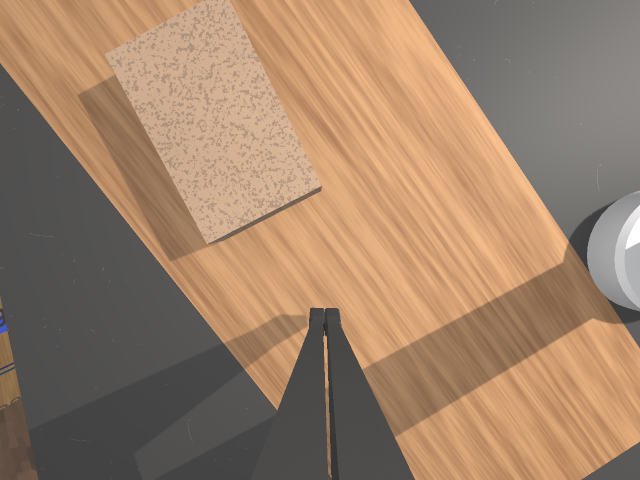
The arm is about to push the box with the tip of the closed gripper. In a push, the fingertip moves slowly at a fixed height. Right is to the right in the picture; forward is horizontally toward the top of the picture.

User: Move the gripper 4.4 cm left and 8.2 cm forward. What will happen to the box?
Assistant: It slides along with almost no turn.
